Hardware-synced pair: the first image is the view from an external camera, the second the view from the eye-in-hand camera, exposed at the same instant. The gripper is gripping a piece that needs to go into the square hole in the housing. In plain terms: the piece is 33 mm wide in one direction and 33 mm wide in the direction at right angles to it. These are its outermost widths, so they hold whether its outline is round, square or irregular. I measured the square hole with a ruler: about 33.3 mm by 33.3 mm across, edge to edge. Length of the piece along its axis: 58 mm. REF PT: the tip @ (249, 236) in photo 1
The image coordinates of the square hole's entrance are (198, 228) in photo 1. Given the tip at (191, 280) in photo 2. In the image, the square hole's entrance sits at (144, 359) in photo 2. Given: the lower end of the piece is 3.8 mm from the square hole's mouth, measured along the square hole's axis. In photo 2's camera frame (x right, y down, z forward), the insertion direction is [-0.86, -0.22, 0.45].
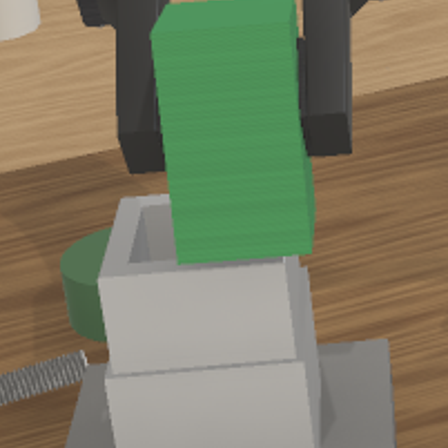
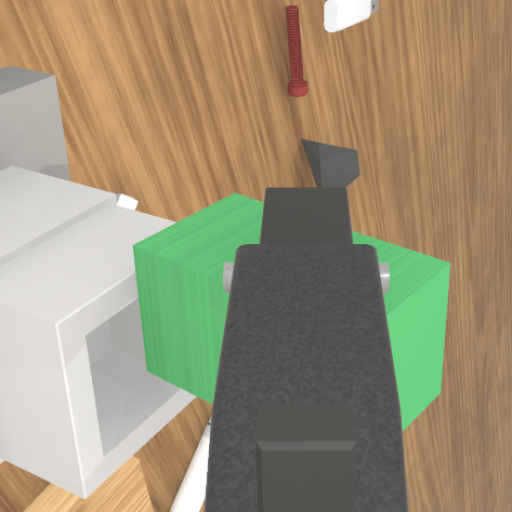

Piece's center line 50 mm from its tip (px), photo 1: (228, 45)
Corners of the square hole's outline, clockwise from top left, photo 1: (142, 206), (263, 195), (258, 251), (127, 263)
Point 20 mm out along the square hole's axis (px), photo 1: (188, 159)
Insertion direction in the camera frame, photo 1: [0.09, 0.93, 0.34]
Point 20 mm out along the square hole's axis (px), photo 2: (214, 385)
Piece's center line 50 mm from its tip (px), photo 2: (369, 353)
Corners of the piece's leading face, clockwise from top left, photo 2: (132, 245), (234, 192), (240, 308), (146, 371)
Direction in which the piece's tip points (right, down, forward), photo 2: [-0.80, -0.26, 0.54]
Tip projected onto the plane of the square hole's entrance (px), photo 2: (178, 276)
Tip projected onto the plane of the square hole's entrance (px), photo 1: (251, 249)

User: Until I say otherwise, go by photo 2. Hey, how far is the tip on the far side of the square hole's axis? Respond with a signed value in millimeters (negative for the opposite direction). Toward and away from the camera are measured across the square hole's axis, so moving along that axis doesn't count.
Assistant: 1.5

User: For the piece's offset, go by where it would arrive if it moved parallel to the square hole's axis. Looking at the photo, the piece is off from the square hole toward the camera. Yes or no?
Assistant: No

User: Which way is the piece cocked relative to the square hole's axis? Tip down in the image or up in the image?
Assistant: Up

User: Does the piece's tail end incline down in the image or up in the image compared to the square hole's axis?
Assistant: Down

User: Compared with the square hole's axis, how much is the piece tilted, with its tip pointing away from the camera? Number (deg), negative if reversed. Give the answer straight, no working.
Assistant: 5.4

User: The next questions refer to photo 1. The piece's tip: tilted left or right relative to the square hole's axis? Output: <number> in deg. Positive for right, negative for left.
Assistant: -1.3
